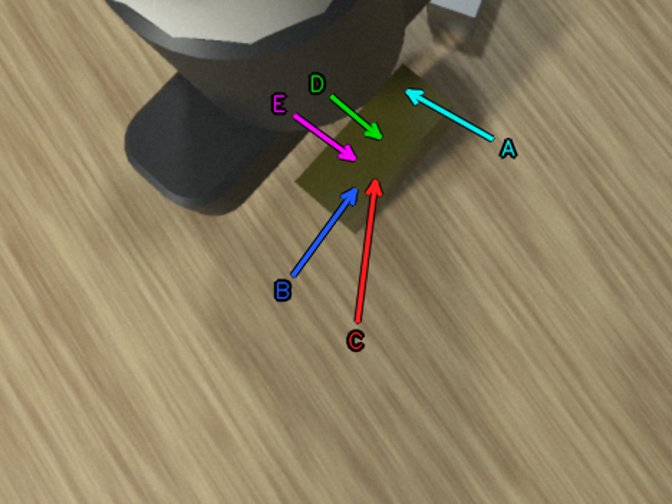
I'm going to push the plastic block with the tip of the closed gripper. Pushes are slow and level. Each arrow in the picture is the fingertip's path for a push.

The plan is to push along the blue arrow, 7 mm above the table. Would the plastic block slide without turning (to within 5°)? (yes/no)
yes

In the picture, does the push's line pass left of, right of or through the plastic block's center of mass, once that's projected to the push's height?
Through it

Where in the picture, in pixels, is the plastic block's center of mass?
(378, 151)

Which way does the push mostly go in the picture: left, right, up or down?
up
